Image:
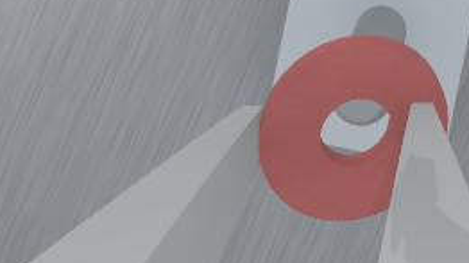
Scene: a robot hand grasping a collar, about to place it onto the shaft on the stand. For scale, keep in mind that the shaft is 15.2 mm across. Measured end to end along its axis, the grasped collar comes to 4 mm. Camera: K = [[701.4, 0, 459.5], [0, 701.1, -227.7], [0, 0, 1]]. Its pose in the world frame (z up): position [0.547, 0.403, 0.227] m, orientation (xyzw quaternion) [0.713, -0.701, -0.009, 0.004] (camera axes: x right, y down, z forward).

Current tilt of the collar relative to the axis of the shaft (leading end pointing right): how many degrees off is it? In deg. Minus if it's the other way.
-16.6

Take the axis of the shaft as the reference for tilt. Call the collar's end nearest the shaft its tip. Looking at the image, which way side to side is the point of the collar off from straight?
Left

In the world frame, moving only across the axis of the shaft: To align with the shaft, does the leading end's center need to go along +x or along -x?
+x

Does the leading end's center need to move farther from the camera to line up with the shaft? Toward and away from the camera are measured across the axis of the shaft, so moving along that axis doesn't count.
no

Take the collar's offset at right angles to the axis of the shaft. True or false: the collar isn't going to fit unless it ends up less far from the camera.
True

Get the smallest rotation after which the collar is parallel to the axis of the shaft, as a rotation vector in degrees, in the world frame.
[-16, 6, 0]

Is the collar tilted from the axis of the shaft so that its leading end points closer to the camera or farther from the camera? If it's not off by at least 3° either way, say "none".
none

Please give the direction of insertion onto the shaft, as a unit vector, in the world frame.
[0.00, 0.00, -1.00]
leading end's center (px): [354, 121]
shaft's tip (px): [359, 98]
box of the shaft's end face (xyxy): [336, 75, 383, 121]
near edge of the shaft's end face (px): [366, 76]
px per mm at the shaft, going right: 4.2
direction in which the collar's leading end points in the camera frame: [-0.26, -0.12, 0.96]
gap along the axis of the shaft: 0.72 cm
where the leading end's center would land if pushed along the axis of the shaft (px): [359, 106]
